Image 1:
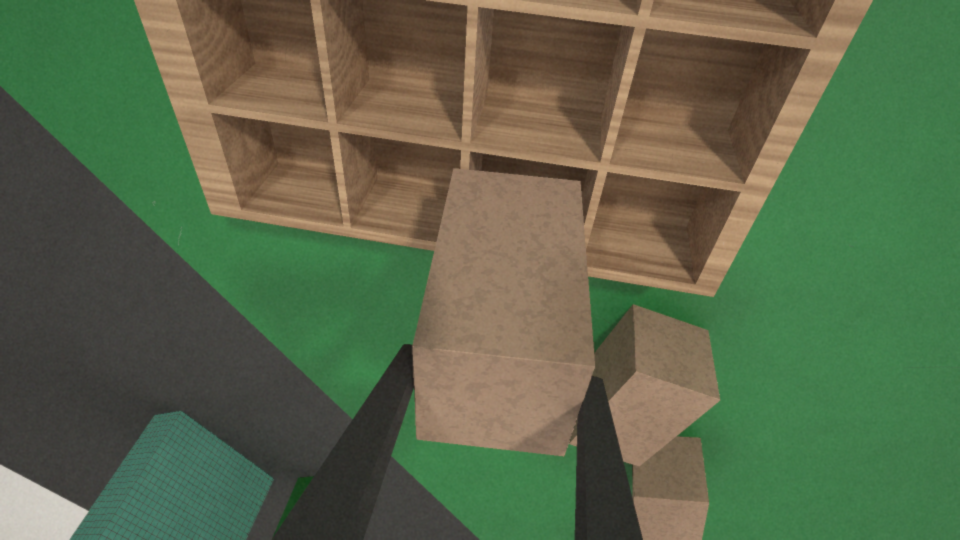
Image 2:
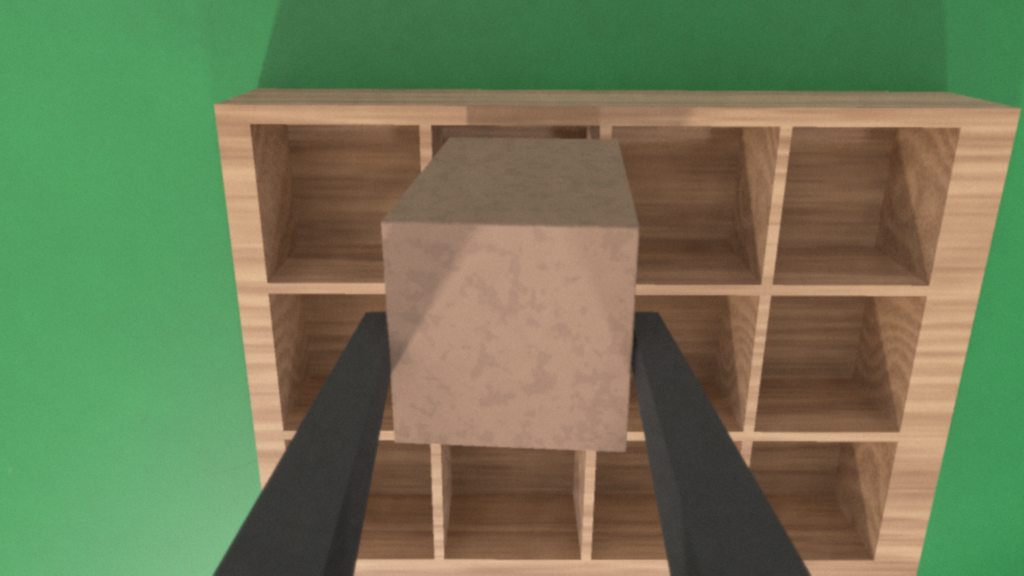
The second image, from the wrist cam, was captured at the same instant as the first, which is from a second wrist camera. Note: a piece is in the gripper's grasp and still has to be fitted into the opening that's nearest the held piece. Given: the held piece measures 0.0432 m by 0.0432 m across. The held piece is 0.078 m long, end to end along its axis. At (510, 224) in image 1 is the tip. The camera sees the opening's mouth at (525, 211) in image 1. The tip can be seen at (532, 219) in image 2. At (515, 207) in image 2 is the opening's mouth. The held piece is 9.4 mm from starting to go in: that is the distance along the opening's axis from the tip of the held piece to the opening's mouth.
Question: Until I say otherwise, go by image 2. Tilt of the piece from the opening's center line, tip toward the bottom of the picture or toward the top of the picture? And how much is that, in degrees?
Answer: 1° up
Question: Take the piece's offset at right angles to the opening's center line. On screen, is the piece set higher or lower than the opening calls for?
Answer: lower
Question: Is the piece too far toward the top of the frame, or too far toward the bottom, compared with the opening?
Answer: Too far toward the bottom
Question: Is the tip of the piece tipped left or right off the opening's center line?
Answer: right
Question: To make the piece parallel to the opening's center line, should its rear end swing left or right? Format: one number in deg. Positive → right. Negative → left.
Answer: 5
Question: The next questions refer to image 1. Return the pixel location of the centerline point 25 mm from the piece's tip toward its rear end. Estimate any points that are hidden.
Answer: (506, 270)
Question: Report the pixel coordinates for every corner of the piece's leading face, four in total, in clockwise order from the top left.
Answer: (453, 167), (580, 180), (559, 272), (450, 261)
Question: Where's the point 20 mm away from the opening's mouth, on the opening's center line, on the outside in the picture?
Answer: (519, 246)
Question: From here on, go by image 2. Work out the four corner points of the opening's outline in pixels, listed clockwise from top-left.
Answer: (431, 124), (600, 125), (593, 284), (435, 283)
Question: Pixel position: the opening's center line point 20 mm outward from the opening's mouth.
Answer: (515, 227)
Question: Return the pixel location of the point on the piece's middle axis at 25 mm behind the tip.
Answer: (526, 248)
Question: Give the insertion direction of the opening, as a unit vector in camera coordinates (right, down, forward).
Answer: [0.00, -0.35, 0.94]
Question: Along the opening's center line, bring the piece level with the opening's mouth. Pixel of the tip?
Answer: (531, 210)
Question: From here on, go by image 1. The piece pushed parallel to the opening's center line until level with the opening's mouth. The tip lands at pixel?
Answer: (513, 208)
